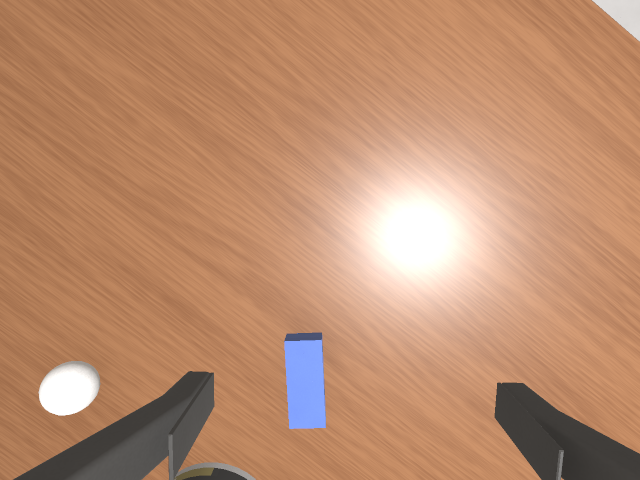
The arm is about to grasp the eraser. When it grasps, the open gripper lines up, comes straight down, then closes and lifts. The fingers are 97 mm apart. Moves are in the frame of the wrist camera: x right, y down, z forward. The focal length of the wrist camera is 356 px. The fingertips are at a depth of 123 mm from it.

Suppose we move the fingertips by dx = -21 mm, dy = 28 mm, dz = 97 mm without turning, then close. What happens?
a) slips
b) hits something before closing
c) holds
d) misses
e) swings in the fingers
d
